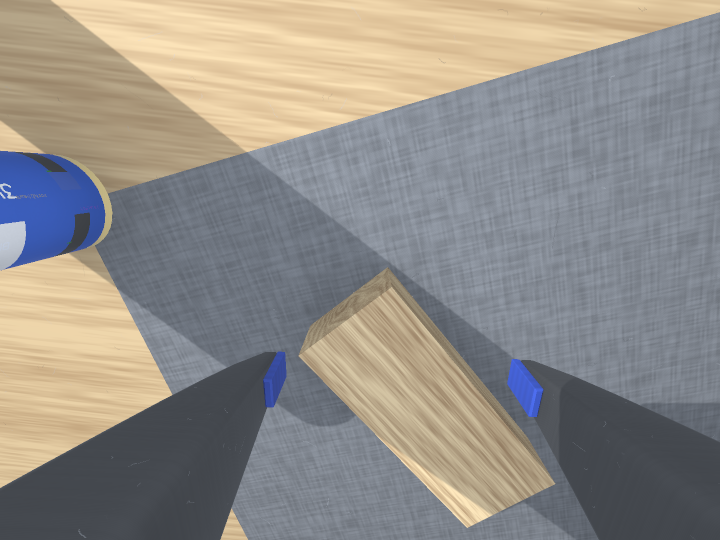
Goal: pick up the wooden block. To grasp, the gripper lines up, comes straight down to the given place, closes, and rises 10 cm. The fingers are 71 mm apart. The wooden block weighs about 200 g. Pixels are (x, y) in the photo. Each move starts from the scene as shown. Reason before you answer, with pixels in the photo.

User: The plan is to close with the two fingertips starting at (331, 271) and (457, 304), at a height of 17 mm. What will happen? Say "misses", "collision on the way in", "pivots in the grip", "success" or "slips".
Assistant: Way in: clear.
The fingers overlap it by 17 mm from their tips.
They meet a corner or a slope.
That's too steep for friction to hold.
Answer: slips

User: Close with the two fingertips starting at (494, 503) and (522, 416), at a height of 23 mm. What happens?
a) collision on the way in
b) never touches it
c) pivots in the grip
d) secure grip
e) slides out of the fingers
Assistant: Way in: clear.
The fingers overlap it by 11 mm from their tips.
They meet a corner or a slope.
That's too steep for friction to hold.
Answer: e

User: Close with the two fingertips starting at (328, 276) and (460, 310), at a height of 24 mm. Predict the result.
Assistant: Way in: clear.
The fingers overlap it by 10 mm from their tips.
They meet a corner or a slope.
That's too steep for friction to hold.
Answer: It slips out as the fingers close.
